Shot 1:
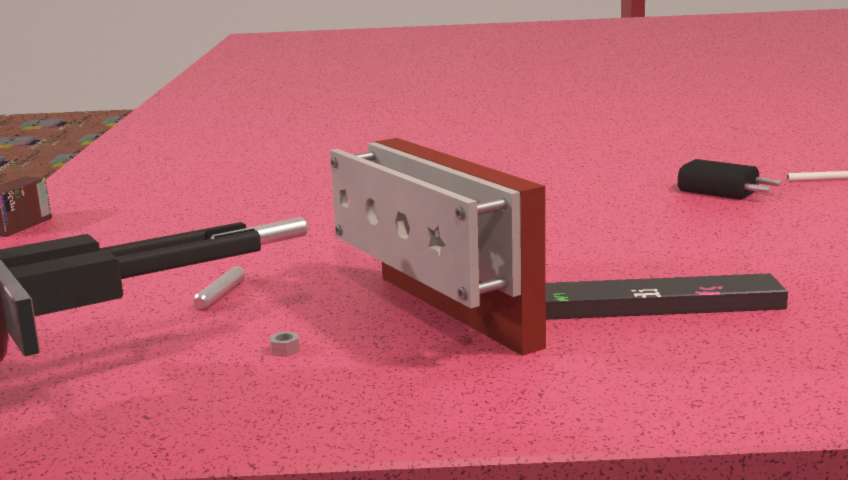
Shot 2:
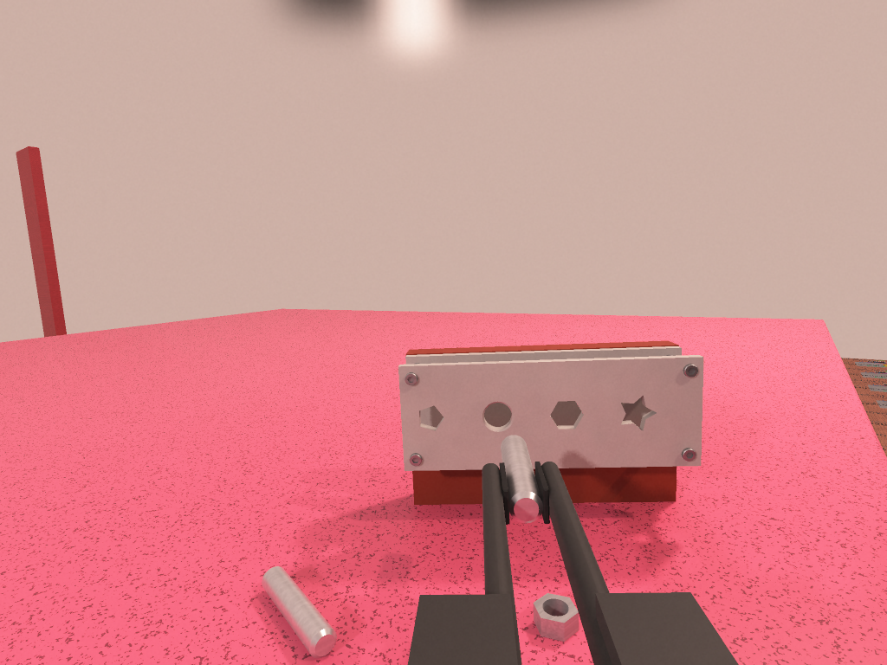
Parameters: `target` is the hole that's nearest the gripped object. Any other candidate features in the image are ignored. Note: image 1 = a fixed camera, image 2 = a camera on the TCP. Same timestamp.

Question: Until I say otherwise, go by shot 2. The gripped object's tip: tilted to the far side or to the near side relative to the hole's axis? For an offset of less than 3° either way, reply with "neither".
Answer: neither
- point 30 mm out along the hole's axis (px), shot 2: (501, 441)
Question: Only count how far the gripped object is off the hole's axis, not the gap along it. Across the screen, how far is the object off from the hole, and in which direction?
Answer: 4 mm to the right
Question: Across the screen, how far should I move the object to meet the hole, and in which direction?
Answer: 4 mm to the left
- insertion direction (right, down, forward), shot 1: [0.85, -0.20, 0.49]
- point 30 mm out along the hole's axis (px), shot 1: (317, 223)
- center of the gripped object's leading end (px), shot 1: (304, 226)
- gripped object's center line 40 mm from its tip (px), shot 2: (524, 498)
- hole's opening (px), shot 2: (498, 416)
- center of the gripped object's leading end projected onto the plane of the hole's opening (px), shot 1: (375, 211)
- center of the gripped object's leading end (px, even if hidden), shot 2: (513, 446)
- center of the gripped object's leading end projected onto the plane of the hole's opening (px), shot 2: (506, 414)
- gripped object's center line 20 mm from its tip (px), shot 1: (265, 234)
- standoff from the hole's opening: 38 mm
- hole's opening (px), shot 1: (371, 211)
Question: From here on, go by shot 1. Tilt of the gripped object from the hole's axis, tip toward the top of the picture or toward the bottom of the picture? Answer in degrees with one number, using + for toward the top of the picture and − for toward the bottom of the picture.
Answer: 0
